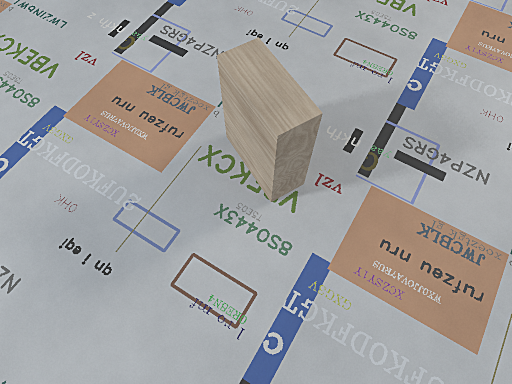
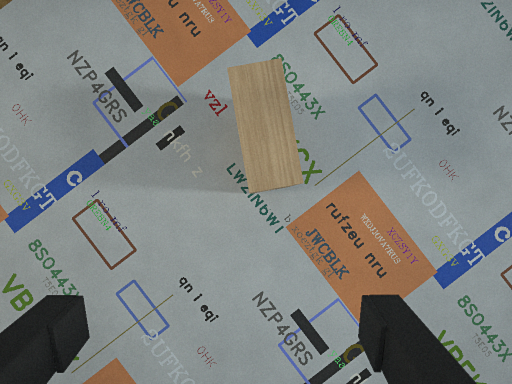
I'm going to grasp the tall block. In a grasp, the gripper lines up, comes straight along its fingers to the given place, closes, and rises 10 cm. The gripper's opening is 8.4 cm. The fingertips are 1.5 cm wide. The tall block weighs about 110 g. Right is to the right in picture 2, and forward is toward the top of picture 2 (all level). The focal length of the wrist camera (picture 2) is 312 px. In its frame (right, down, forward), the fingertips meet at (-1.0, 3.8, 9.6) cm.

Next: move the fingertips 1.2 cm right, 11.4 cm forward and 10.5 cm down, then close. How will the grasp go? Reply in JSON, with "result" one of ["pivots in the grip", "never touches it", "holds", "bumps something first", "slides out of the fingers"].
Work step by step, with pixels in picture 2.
Open fingertips: (194, 77) and (323, 77)
Their height above the table: 5.2 cm
Way in: clear.
The fingers overlap it by 3.8 cm from their tips.
Width at the pads: 2.9 cm
Once gripped, the pads press on it head-on.
Weight: about 110 g
Center of mass: (263, 139)
The pads can hold that.
Answer: {"result": "holds"}
